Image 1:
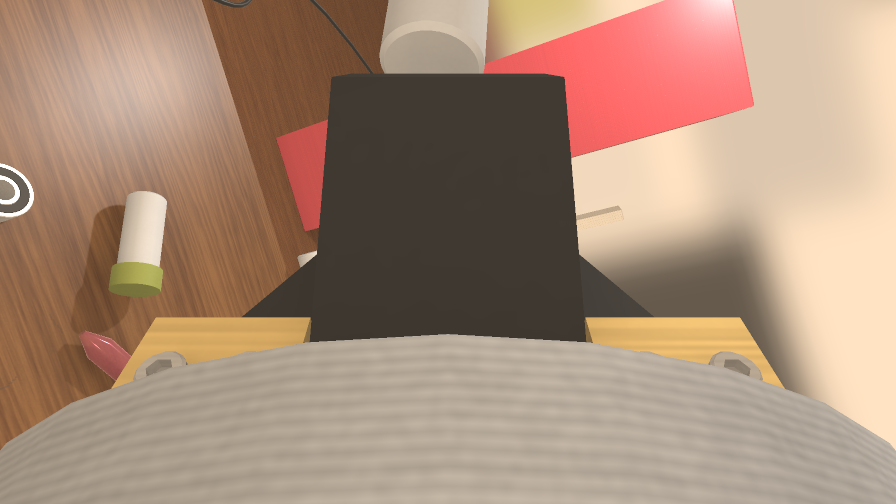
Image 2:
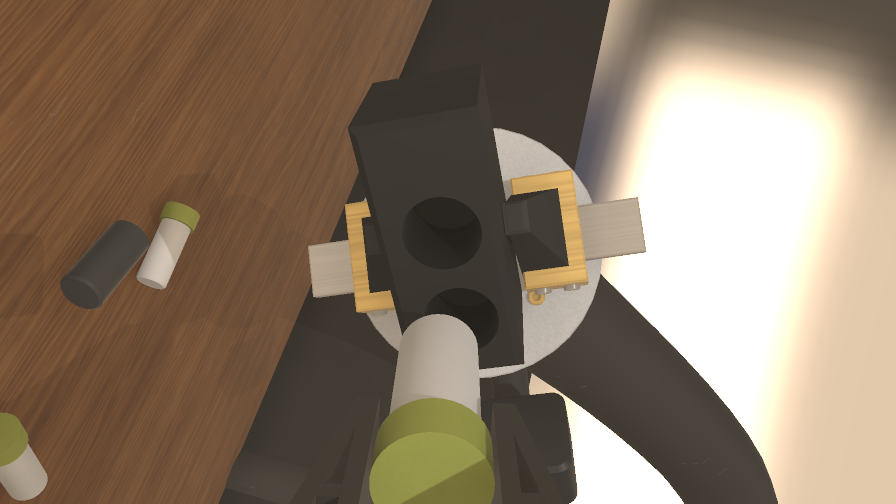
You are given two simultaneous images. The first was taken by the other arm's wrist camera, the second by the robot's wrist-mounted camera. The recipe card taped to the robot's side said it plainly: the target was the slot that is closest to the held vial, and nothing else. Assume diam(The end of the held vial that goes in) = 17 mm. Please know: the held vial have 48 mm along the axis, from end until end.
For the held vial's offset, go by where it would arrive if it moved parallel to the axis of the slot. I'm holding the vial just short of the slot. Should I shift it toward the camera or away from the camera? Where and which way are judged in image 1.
I should shift it toward the camera.
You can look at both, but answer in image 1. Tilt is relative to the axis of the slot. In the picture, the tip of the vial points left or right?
left
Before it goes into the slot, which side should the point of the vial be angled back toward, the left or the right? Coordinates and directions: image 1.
It should be angled back toward the right.
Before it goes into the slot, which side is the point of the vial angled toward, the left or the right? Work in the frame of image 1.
It's angled toward the left.
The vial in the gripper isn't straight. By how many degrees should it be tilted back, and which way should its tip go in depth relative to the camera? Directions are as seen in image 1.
5.9°, tip away from the camera
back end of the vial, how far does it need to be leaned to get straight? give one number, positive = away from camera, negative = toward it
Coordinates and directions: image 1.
-5.9°
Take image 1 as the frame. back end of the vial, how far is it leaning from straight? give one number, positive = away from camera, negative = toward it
+5.9°
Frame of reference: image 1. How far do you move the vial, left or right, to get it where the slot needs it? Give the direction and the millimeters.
3.9 mm right
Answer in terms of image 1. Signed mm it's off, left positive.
3.9 mm
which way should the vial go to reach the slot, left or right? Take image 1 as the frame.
right
